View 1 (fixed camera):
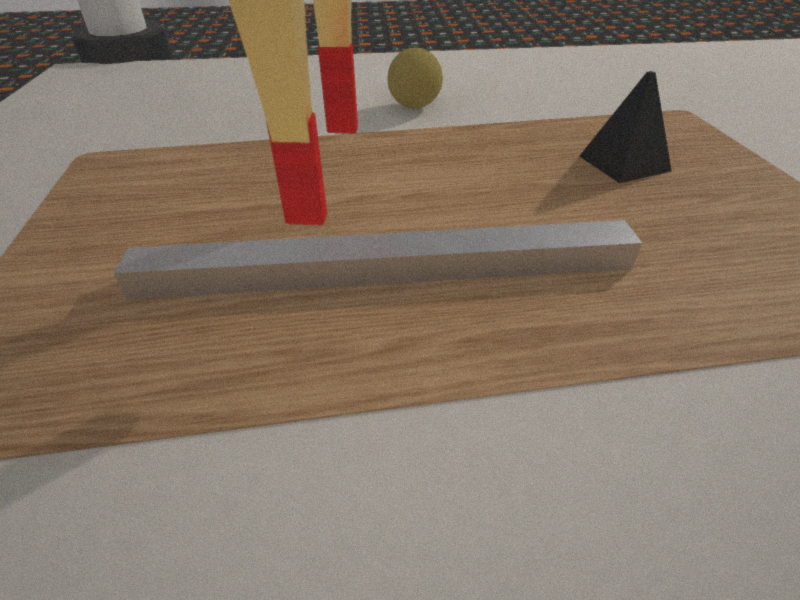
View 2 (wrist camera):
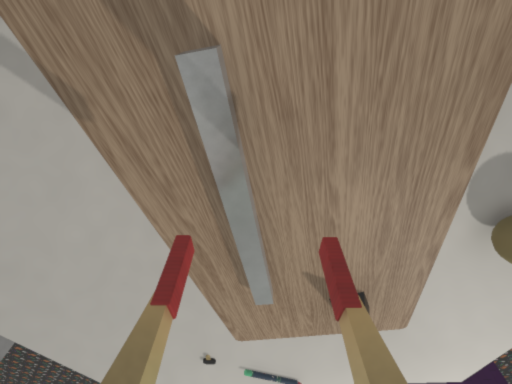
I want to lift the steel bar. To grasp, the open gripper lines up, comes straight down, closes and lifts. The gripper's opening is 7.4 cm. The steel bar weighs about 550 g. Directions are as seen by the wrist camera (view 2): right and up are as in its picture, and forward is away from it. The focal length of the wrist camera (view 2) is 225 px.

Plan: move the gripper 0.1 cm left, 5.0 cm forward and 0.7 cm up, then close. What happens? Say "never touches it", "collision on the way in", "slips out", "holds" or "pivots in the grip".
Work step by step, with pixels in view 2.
Open fingertips: (208, 220) and (300, 221)
Their height above the table: 0.5 cm
Way in: clear.
The fingers overlap it by 1.0 cm from their tips.
Width at the pads: 2.1 cm
Once gripped, the pads press on it about 5° from head-on.
Weight: about 550 g
Center of mass: (244, 223), 0.0 cm horizontally from the middle of where it's gripped
The pads can hold that.
Answer: holds
